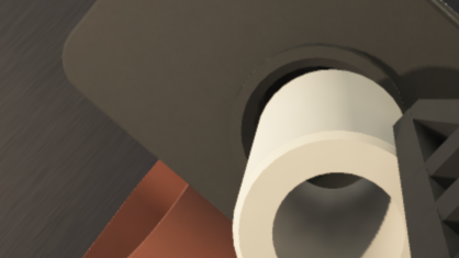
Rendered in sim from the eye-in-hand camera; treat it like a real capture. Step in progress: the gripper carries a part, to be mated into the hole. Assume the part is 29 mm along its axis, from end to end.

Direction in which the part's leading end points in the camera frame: [0.04, -0.14, 0.99]
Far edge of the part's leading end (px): [329, 215]
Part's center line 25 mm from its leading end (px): [337, 219]
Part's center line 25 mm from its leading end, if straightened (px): [331, 223]
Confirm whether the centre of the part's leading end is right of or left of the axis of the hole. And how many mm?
Right, 2 mm
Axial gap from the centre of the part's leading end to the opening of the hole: 14 mm
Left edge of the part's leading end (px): [256, 140]
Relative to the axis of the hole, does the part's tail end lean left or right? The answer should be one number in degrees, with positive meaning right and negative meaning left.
+1.5
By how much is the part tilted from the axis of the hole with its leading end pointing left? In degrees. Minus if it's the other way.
+1.5
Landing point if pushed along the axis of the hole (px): [332, 113]
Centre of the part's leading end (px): [332, 143]
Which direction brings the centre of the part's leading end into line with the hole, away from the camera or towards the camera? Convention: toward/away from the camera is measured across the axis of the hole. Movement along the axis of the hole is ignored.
Away
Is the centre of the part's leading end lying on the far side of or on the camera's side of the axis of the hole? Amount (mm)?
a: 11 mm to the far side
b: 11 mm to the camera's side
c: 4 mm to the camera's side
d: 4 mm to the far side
c
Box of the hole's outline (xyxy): [252, 69, 385, 196]
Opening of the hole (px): [318, 133]
